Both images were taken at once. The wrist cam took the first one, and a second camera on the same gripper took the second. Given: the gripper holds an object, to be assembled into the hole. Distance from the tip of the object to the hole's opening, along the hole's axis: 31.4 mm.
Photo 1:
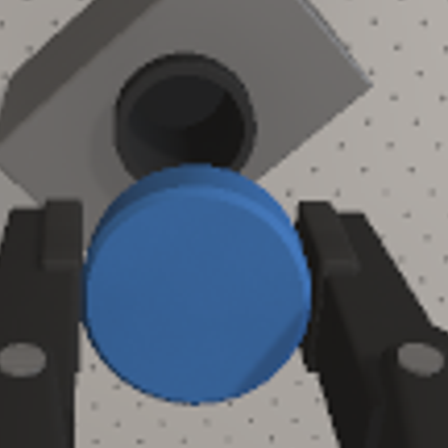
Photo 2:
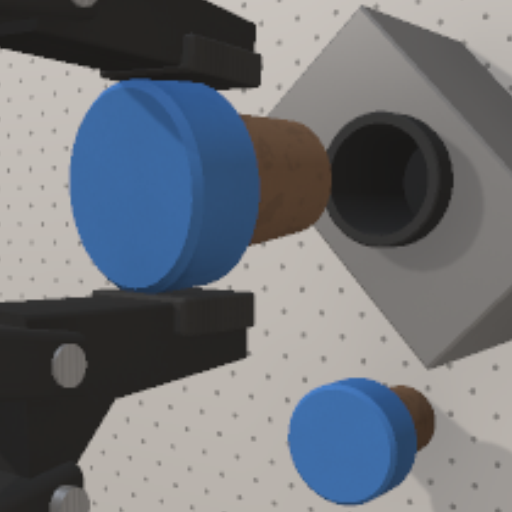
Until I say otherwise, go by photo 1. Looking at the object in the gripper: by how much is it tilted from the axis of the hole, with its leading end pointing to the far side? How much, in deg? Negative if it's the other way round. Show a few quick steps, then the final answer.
Leading end at x=195, y=223
30 mm back along its center line: x=194, y=301
If it were straight, that would be at x=212, y=333
The difference has a component of 33.2 px to the near side
At about 7.41 px/mm, that's 33.2 / 7.41 = 4.5 mm
Its rear end leans asin(4.5 / 30) = 9° that way, so its leading end points to the far side
=> 9

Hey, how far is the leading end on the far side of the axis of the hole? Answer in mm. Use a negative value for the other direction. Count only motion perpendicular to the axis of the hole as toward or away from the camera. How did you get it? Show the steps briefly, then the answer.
Photo 1: leading end at x=195, y=223, hole at x=185, y=132
Photo 2: leading end at x=287, y=176, hole at x=377, y=179
Let g be the gap along the axis, d the offset away from photo 1's camera, and s the offset to the right in photo 1
s ≈ -0.9 mm
In photo 1 it looks 13.0 mm out along the axis: 0.35 g + 0.94 d + 0.01 s = 13.0
In photo 2 it looks 13.3 mm out along the axis: 0.49 g - 0.85 d + 0.22 s = 13.3
Solving: g = 31.3 mm, d = 2.2 mm
=> 2.2

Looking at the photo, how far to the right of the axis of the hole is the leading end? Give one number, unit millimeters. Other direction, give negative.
-0.9

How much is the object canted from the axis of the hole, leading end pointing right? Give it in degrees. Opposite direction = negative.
3
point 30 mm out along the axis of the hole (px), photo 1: x=198, y=205
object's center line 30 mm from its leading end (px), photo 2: x=129, y=187
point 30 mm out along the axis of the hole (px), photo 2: x=281, y=174
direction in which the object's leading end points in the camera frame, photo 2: [0.55, -0.02, 0.84]
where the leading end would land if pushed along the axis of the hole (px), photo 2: x=387, y=181
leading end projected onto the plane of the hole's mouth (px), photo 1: x=182, y=143
